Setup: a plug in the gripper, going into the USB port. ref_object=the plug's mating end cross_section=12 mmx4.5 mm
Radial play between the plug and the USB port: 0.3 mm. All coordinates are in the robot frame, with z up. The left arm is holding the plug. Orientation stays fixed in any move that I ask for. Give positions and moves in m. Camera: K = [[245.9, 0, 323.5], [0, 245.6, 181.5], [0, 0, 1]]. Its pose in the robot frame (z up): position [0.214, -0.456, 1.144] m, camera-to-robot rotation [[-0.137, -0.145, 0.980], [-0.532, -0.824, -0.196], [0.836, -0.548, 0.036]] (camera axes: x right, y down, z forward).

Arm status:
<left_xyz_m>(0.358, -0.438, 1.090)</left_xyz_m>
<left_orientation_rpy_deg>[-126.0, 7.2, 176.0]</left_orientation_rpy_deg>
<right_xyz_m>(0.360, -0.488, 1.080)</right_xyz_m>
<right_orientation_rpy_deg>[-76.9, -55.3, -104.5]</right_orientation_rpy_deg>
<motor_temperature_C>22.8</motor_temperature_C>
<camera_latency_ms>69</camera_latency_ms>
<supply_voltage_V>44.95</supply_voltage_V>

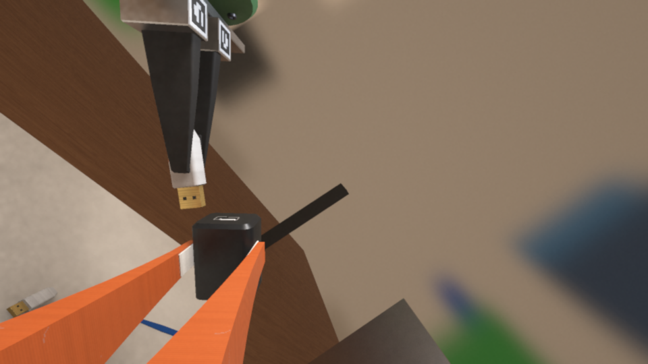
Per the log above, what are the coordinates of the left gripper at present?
(0.358, -0.438, 1.090)
